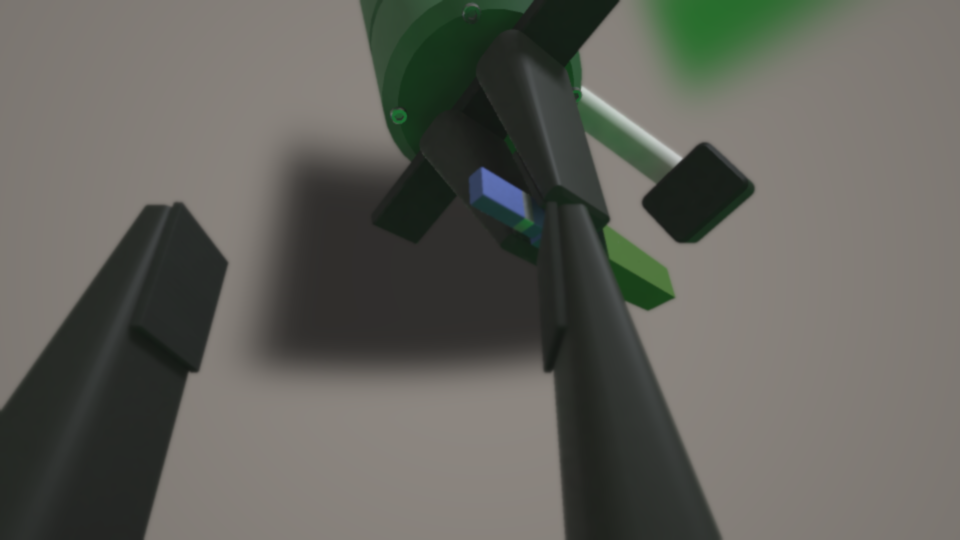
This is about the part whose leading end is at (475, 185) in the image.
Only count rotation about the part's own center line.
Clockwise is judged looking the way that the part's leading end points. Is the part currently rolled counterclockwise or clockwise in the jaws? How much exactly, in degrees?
counterclockwise, 16 degrees
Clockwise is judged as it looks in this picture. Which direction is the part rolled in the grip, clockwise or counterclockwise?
clockwise
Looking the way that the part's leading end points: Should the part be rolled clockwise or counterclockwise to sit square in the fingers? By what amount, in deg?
clockwise, 16 degrees
